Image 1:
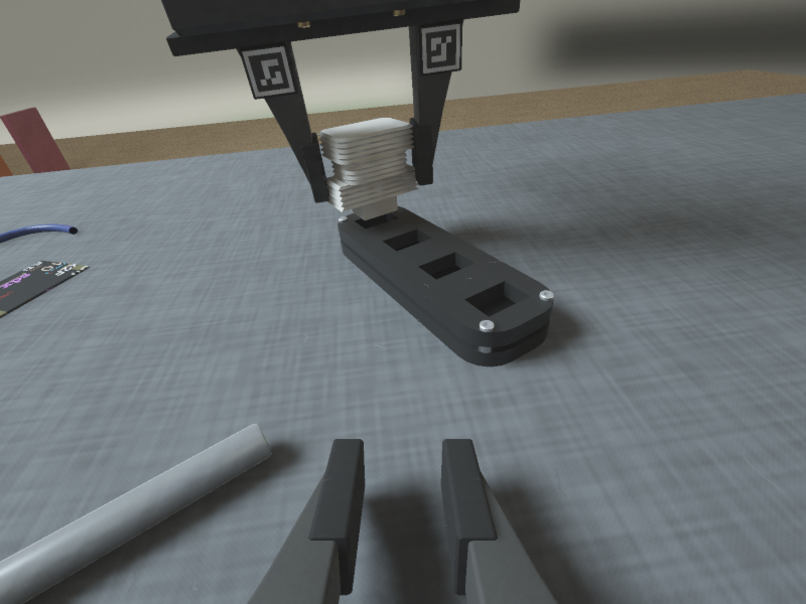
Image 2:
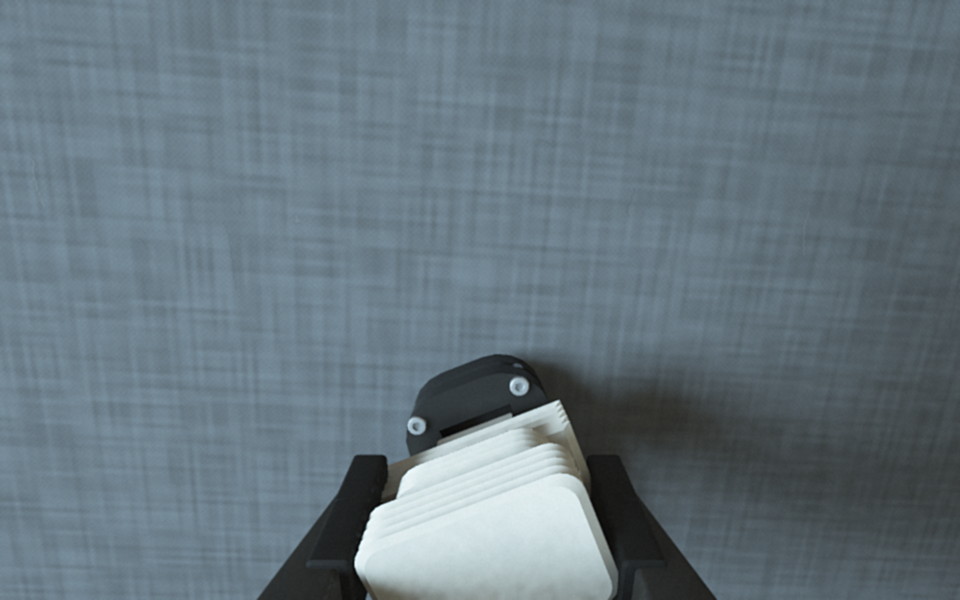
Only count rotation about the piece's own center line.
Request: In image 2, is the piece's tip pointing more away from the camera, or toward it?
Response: Away
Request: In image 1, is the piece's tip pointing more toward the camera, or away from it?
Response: Away
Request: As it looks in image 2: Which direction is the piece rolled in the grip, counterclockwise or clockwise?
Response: Counterclockwise
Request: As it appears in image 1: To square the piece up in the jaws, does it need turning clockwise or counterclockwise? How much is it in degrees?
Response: 22° clockwise
